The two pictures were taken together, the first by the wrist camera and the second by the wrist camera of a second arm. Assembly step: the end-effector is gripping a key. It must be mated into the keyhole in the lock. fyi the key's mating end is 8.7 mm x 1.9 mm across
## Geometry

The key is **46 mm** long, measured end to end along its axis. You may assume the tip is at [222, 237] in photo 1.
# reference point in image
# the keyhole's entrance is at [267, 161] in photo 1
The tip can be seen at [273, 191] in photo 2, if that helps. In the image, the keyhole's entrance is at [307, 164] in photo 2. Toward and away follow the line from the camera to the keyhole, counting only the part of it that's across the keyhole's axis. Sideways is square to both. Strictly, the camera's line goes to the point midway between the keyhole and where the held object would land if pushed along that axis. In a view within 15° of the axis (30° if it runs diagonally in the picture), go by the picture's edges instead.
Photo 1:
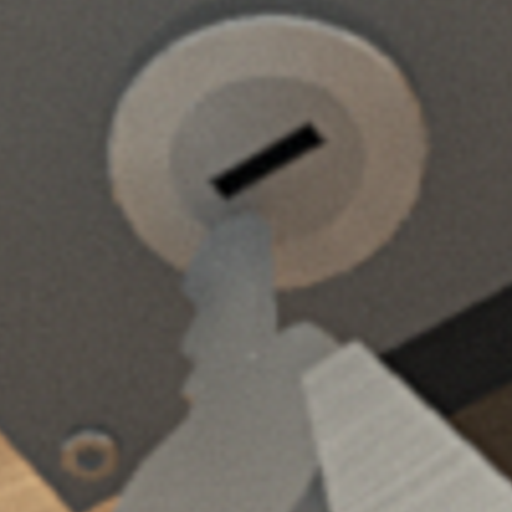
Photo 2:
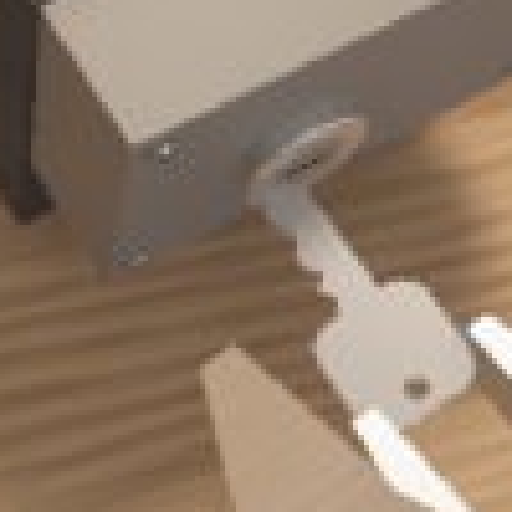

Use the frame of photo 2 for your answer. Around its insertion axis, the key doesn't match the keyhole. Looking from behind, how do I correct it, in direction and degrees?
Clockwise by 14.4°
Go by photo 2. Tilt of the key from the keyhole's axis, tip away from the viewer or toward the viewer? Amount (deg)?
2.2° away
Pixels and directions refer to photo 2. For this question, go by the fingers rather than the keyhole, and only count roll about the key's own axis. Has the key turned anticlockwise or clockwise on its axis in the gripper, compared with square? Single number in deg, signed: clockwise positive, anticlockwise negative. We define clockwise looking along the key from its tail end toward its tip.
-12.4
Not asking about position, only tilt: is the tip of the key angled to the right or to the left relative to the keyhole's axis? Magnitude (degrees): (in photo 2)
2.8° left
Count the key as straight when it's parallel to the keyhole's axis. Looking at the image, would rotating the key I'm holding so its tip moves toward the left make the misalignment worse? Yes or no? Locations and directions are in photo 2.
Yes
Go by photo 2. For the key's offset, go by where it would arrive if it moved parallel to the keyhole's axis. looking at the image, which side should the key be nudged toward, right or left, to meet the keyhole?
right
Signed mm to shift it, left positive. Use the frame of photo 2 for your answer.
-7 mm
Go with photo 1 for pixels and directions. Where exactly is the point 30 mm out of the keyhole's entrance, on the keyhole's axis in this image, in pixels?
[281, 394]
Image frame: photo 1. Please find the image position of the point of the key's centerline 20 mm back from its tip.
[224, 375]
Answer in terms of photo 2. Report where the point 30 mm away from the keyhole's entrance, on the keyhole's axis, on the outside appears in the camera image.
[406, 312]
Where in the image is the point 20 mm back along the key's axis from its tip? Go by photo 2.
[341, 285]
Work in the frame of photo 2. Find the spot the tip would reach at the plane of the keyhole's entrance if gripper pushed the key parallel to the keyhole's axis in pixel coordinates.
[272, 189]
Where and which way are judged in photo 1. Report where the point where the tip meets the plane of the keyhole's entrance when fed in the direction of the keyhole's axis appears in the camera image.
[221, 235]
